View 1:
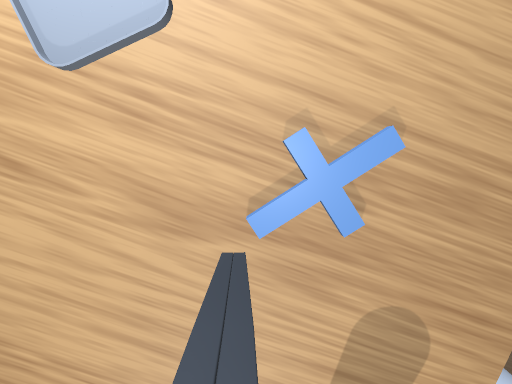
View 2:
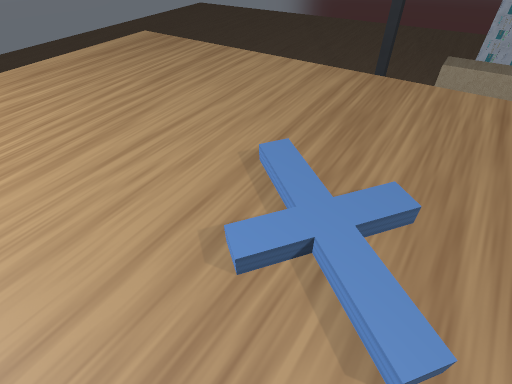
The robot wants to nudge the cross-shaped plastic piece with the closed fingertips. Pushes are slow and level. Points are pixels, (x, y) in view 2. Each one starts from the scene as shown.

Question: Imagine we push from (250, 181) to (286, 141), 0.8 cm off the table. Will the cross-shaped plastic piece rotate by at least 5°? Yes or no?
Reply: Yes

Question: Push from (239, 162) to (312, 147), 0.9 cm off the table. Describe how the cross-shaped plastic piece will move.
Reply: It slides, and turns clockwise by about 25° (seen from above).

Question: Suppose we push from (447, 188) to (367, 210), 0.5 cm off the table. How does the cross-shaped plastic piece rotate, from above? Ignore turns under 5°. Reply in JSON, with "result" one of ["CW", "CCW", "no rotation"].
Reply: {"result": "no rotation"}

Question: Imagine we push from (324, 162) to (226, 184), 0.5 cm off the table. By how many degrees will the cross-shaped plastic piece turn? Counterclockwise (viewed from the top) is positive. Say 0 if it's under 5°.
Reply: 38

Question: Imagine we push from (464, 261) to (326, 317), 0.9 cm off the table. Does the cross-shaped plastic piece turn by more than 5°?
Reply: Yes.

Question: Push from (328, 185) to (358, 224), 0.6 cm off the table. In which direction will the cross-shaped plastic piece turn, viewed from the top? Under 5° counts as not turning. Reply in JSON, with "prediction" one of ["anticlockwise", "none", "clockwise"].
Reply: {"prediction": "clockwise"}

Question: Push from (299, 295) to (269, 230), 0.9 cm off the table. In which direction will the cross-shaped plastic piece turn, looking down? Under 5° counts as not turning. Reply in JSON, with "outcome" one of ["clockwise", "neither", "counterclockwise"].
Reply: {"outcome": "clockwise"}

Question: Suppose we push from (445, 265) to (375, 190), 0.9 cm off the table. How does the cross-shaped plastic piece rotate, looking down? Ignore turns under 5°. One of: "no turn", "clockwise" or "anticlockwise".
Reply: anticlockwise

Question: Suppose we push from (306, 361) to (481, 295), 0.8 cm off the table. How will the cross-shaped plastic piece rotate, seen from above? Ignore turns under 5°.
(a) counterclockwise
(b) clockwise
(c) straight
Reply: a

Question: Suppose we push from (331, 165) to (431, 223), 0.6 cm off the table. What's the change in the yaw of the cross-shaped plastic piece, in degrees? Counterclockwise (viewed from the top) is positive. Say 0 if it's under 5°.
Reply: -26

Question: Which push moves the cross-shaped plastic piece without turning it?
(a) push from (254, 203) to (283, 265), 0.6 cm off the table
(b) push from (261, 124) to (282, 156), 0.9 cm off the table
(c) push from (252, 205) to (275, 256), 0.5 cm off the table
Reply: (b)
